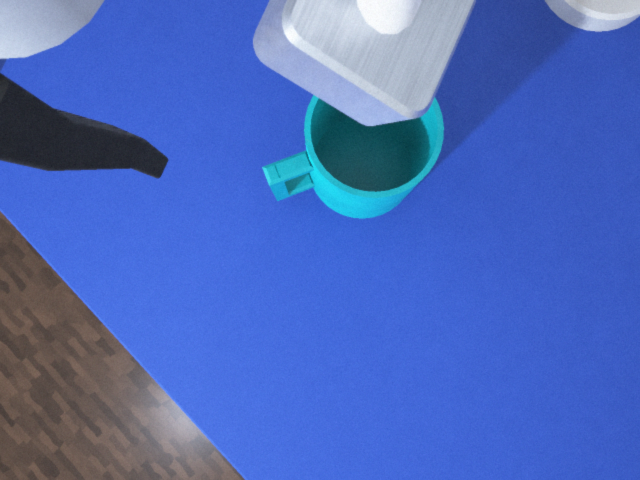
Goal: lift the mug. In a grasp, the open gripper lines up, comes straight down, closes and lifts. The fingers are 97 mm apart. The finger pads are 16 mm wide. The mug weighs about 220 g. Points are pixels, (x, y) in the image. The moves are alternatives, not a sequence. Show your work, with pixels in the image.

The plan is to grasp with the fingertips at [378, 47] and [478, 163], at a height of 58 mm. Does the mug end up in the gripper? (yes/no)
Way in: clear.
The fingers overlap it by 33 mm from their tips.
They only catch its edge, so the first finger pushes it aside.
Answer: no

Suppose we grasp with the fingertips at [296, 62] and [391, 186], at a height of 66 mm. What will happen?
Way in: a finger hits the mug at [417, 182].
Answer: A finger hits the mug on the way in.

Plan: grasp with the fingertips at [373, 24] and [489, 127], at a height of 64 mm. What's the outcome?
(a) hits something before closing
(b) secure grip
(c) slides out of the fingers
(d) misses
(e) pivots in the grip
Way in: clear.
Between the pads: nothing. They close 10 mm to the side of it.
Answer: d

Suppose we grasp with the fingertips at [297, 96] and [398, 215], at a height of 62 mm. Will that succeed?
Way in: clear.
The fingers overlap it by 29 mm from their tips.
Width at the pads: 75 mm
Once gripped, the pads press on it about 20° from head-on.
Weight: about 220 g
Center of mass: [357, 155], 10 mm horizontally from the middle of where it's gripped
The pads can hold that.
Answer: Yes

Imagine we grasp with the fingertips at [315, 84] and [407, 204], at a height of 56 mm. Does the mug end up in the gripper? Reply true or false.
Way in: clear.
The fingers overlap it by 36 mm from their tips.
Width at the pads: 77 mm
Once gripped, the pads press on it head-on.
Weight: about 220 g
Center of mass: [357, 155], 3 mm horizontally from the middle of where it's gripped
The pads can hold that.
Answer: true

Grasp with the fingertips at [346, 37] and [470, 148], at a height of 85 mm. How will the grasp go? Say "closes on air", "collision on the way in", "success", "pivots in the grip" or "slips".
Way in: clear.
The fingers overlap it by 6 mm from their tips.
They meet a corner or a slope.
That's too steep for friction to hold.
Answer: slips
